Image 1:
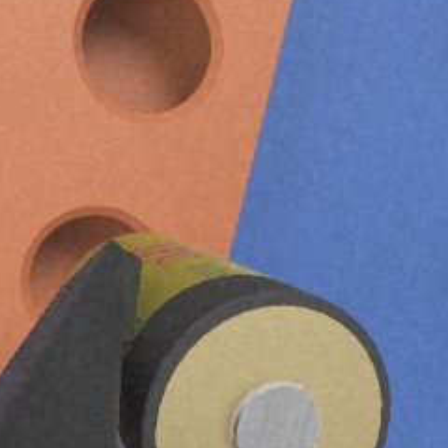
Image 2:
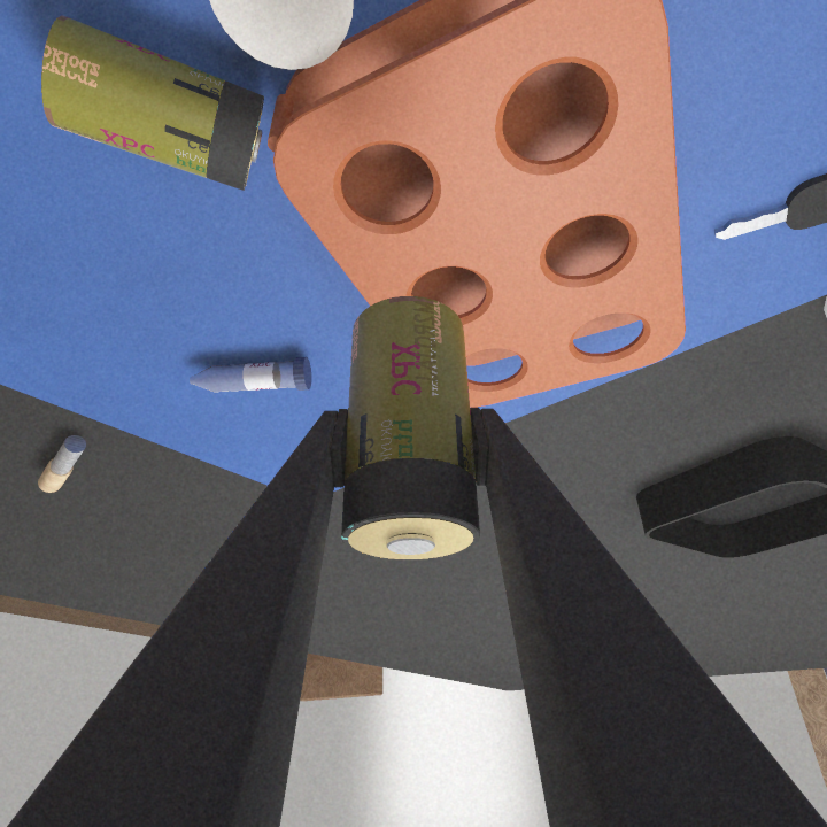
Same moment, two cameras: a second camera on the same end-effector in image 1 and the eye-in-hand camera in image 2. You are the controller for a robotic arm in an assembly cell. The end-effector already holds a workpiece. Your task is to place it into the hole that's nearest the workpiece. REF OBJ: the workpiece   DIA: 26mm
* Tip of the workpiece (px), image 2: (408, 333)
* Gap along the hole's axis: 52.7 mm
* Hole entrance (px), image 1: (96, 281)
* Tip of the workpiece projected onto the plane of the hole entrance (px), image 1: (74, 267)
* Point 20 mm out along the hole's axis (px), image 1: (119, 299)
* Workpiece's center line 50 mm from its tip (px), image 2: (410, 540)
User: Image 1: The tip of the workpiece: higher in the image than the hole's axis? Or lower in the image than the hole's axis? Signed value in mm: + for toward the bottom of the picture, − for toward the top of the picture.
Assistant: -3.2
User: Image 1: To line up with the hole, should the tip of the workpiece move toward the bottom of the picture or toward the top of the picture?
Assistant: Down
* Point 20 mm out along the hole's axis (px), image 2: (386, 239)
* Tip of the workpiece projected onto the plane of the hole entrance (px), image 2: (406, 190)
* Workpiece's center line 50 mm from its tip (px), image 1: (273, 425)
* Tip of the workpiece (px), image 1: (140, 320)
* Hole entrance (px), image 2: (387, 191)
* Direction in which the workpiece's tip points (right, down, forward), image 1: [-0.34, -0.20, 0.92]
